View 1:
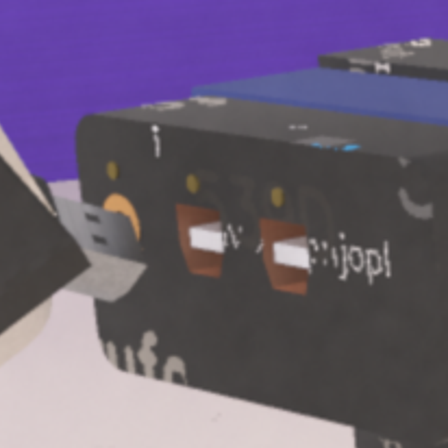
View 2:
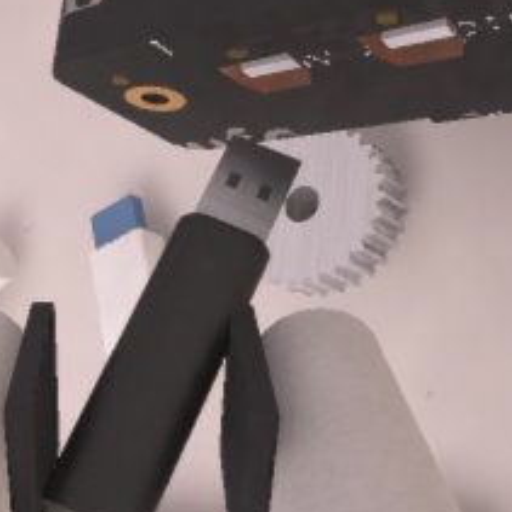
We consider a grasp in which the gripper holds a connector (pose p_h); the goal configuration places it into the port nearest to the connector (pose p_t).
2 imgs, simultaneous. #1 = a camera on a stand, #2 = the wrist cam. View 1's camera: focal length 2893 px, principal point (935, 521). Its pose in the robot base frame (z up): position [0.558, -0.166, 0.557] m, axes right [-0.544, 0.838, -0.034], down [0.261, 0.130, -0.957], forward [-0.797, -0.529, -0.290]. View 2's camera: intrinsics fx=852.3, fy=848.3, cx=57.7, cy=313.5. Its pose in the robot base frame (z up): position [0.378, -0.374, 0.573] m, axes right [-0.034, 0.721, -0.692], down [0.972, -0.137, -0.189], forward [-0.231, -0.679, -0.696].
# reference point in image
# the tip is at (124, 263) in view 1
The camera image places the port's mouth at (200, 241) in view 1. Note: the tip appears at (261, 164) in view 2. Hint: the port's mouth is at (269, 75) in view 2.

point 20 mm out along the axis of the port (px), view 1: (48, 271)
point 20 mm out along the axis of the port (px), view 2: (248, 246)
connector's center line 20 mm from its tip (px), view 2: (190, 311)
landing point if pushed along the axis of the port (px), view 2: (271, 78)
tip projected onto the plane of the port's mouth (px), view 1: (200, 247)
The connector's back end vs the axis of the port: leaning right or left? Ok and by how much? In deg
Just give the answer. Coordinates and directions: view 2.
15.3 degrees left
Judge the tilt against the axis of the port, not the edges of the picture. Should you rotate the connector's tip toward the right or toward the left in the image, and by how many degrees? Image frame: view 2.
Toward the left, 15.3°
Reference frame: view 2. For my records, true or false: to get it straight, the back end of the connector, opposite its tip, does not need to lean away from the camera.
False
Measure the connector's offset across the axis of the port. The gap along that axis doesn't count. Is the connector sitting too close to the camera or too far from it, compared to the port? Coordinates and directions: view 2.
Too far
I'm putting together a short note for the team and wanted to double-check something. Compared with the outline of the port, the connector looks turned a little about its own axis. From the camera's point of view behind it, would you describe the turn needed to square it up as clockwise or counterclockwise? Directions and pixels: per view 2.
Counterclockwise
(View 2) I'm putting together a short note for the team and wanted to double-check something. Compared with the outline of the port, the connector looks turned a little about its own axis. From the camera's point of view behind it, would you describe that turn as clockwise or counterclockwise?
Clockwise
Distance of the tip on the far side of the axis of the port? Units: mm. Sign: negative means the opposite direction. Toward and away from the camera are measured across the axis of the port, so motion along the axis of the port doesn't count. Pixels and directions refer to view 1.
0.4
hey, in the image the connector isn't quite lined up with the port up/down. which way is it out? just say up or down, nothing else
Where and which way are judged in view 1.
down
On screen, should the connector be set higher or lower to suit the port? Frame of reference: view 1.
higher
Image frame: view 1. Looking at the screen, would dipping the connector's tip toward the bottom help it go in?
No
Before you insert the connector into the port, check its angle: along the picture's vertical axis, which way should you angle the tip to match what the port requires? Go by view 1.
Up
